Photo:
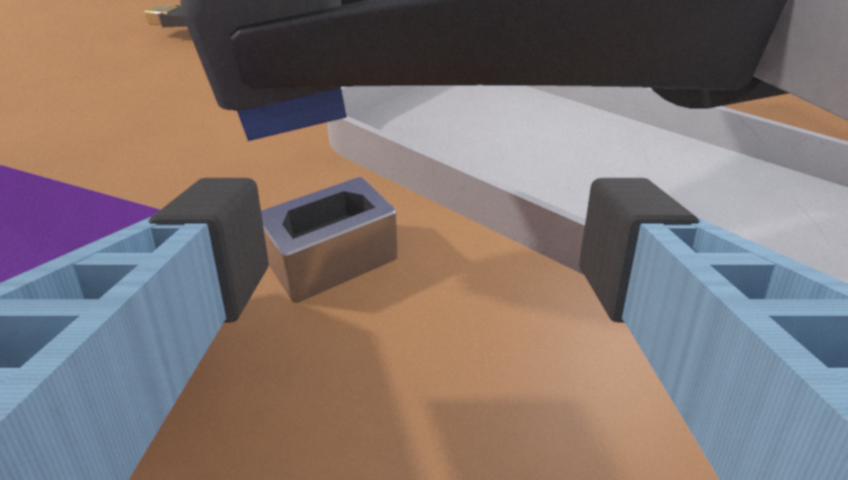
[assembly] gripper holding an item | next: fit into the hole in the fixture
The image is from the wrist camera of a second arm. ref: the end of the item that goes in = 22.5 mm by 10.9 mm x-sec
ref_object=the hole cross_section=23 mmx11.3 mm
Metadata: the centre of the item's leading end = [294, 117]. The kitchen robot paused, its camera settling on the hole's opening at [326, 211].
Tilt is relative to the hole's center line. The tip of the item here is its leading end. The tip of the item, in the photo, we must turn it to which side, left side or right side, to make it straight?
left
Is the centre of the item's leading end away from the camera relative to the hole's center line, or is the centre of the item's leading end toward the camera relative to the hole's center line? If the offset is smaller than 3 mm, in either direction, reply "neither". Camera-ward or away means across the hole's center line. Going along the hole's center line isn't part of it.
Away
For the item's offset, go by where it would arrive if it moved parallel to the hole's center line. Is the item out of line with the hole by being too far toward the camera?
No
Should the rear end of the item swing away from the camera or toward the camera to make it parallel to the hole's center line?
Away
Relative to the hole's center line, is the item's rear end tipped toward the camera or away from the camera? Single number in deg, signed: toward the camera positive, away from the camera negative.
5.3
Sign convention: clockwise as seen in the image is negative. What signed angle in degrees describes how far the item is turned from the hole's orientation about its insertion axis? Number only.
-14.1
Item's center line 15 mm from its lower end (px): [277, 56]
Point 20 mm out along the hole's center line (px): [316, 142]
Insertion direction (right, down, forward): [-0.01, 0.76, 0.65]
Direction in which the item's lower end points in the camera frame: [0.05, 0.68, 0.73]
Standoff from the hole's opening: 24 mm
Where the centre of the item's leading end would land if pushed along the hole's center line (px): [308, 201]
